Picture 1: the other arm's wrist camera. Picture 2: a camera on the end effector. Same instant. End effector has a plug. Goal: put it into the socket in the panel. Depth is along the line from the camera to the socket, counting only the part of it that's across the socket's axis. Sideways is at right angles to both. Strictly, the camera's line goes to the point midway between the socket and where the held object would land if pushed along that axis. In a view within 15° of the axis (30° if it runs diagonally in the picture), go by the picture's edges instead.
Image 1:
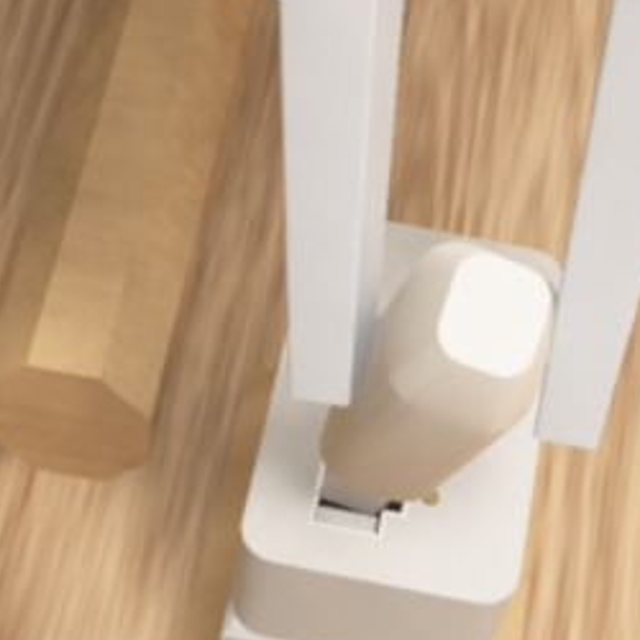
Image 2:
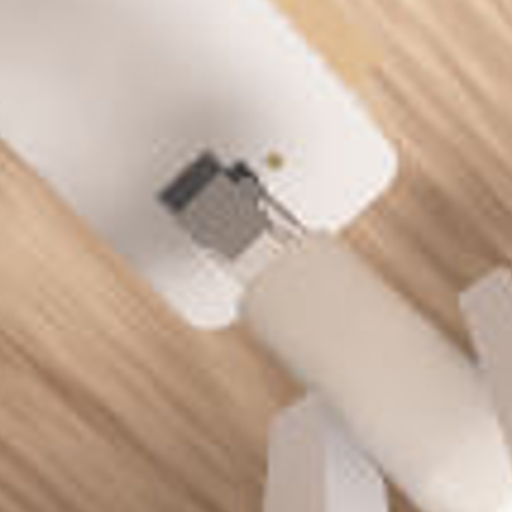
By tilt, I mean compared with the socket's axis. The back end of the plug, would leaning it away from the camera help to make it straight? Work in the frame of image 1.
Yes

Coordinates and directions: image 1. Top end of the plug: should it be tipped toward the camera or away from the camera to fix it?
away

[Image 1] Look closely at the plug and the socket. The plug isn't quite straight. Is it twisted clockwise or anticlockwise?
clockwise

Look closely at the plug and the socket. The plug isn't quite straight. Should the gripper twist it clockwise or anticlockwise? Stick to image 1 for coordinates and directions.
anticlockwise

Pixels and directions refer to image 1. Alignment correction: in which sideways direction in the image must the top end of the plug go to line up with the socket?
Left

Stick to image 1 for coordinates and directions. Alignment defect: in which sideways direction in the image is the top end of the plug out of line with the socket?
Right

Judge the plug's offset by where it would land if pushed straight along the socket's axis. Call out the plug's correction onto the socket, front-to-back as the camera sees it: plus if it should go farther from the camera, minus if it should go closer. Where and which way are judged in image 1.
-0.8 mm
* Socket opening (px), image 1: (354, 483)
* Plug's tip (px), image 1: (360, 457)
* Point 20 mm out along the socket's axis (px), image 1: (379, 372)
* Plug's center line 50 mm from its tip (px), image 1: (485, 324)
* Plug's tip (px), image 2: (220, 219)
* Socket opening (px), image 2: (217, 210)
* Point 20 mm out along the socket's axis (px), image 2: (258, 286)
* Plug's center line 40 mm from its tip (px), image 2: (444, 432)
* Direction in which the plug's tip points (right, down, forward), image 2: [-0.56, -0.43, 0.71]
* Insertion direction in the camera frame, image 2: [-0.24, -0.30, 0.92]
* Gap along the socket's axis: 4.0 mm
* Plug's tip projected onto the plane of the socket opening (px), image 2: (212, 205)
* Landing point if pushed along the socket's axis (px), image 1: (355, 477)
